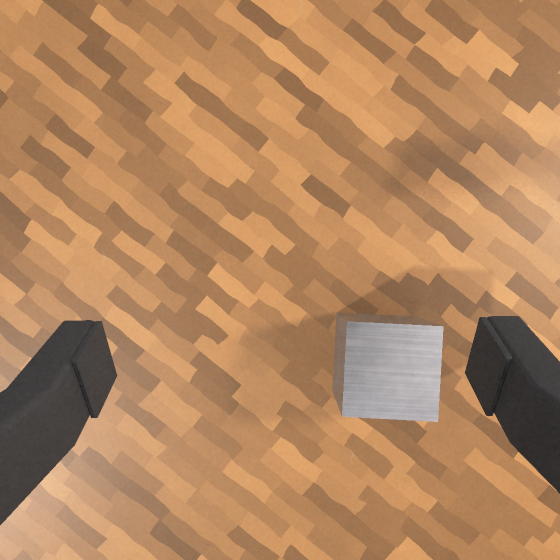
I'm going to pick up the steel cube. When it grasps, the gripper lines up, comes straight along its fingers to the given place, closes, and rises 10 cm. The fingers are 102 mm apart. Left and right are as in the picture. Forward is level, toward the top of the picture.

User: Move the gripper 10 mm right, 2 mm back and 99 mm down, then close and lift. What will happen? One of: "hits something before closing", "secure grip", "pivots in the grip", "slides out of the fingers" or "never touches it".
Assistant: hits something before closing

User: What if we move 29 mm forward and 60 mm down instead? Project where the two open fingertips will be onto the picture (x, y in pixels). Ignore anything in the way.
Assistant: (168, 254) and (411, 251)

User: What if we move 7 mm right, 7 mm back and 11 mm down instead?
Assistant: (147, 363) and (479, 361)
